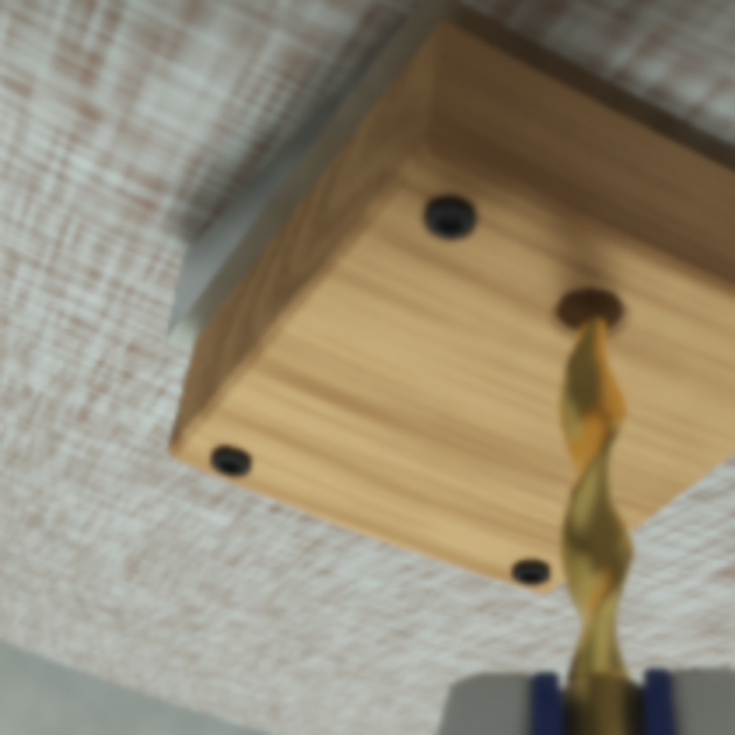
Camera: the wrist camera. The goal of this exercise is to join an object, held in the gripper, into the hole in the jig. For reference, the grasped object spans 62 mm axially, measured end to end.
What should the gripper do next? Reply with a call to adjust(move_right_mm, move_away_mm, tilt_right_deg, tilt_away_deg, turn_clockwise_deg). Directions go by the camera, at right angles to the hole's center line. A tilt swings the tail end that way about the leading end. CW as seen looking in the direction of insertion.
adjust(0.0, 0.2, 0, 0, 0)
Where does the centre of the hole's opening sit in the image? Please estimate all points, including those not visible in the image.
(590, 315)
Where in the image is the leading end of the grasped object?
(590, 336)
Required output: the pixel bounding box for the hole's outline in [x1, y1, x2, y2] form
[555, 292, 625, 337]
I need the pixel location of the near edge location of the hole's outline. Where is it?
(589, 292)
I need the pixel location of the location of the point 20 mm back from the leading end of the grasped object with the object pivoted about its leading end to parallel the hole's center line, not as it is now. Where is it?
(597, 527)
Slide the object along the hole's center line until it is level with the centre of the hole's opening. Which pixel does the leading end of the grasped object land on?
(590, 314)
